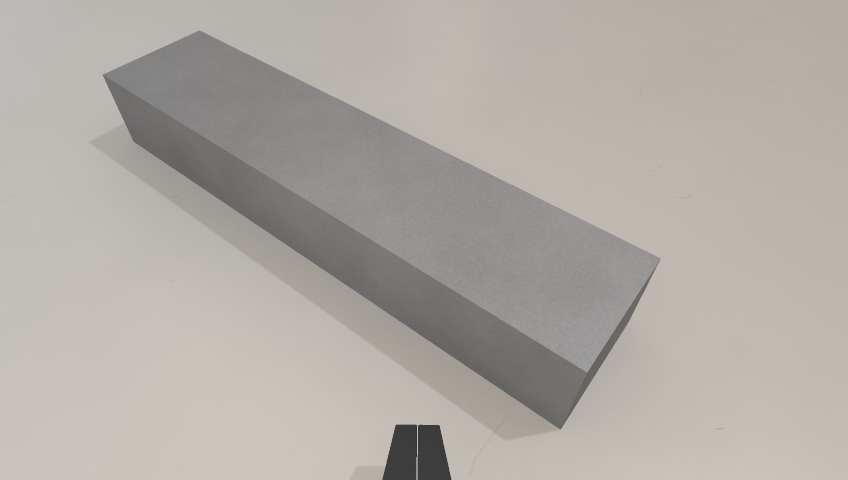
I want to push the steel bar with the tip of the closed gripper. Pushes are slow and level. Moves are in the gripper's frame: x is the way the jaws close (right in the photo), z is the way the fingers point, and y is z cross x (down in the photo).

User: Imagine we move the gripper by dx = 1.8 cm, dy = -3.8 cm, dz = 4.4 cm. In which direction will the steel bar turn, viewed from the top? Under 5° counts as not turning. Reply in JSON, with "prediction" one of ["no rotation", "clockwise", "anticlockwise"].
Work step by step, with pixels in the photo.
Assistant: The push goes from (417, 447) to (486, 238).
In the photo, it goes mostly up.
The center of mass is at (341, 187).
The push's line passes right of the center of mass.
Pushing up, right of the center of mass, turns it counterclockwise.
Answer: {"prediction": "anticlockwise"}

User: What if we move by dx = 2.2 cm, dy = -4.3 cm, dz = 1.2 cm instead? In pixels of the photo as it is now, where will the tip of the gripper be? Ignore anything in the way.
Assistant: (520, 233)

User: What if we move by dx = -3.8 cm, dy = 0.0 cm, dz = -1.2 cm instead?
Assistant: (212, 476)

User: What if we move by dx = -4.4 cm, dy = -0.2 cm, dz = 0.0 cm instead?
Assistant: (200, 434)

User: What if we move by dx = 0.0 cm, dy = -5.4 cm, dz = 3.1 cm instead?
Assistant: (420, 179)

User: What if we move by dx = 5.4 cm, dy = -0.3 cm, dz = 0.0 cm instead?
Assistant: (683, 434)

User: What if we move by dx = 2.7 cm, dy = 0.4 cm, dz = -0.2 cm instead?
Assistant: (551, 471)
